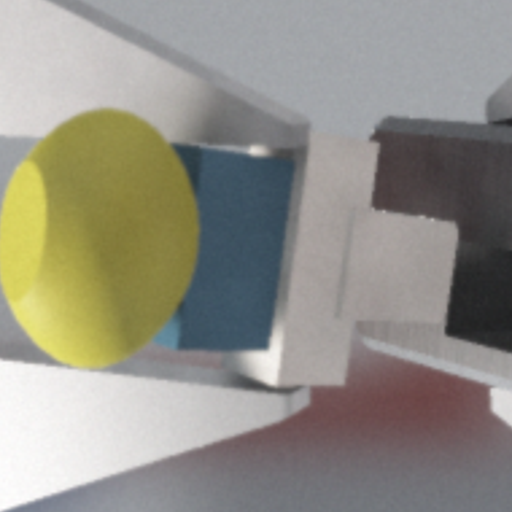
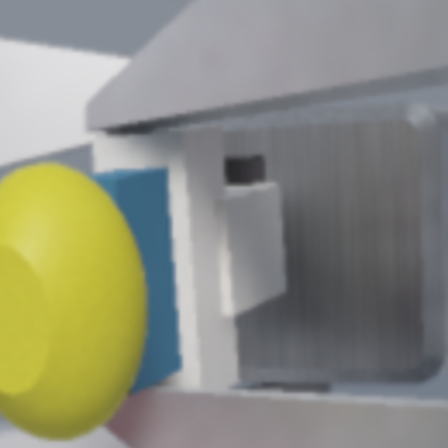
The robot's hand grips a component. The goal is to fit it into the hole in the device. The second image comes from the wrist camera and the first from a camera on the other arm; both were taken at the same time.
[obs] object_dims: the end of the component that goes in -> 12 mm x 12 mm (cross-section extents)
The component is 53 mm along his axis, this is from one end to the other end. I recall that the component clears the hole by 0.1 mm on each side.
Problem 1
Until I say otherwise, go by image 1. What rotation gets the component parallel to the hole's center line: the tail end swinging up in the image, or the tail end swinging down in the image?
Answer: Down
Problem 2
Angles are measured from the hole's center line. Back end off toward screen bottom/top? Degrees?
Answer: Toward screen top, 5°
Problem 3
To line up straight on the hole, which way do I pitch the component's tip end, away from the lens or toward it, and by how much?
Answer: Toward the lens, 3°
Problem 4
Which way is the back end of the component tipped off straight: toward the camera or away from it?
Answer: The back end is tipped toward the camera.
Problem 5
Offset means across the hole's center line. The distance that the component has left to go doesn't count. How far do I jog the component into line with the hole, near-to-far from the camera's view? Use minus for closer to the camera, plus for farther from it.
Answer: -4.2 mm
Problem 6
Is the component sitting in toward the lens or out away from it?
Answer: out
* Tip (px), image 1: (423, 266)
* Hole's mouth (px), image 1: (483, 295)
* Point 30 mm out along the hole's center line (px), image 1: (287, 307)
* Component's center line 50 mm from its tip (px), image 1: (54, 235)
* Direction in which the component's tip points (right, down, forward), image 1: [0.72, 0.04, 0.70]
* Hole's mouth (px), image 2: (216, 209)
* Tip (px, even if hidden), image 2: (239, 236)
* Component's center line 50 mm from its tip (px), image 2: (25, 312)
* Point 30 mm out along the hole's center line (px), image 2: (113, 217)
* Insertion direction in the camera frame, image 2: [0.49, -0.08, 0.87]
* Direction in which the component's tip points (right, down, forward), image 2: [0.52, -0.17, 0.84]
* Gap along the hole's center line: 6.0 mm
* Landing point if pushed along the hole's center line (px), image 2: (256, 234)
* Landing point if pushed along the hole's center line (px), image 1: (457, 265)
